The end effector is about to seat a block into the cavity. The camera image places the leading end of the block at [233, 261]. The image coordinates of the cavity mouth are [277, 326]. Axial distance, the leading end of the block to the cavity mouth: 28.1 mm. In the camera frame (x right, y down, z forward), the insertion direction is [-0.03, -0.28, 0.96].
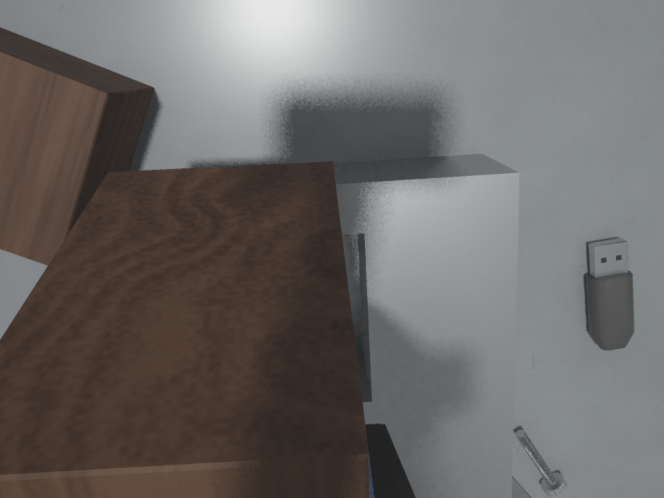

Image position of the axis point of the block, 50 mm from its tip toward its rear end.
[208, 407]
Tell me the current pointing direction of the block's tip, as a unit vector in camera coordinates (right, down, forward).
[-0.04, -0.50, 0.86]
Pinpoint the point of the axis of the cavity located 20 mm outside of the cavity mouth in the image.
[274, 355]
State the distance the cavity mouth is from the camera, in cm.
19.3 cm
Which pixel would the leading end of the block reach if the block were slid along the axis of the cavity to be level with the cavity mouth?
[245, 232]
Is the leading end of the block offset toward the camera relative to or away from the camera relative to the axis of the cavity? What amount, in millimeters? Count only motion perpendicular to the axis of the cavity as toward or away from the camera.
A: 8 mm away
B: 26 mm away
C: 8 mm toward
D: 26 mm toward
D
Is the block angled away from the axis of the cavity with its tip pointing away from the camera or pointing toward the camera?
Toward
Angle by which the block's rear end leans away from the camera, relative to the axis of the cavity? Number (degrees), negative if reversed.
13.6
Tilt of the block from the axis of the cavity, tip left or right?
Left
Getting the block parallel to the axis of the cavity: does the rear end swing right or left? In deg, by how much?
Left, 4.4°
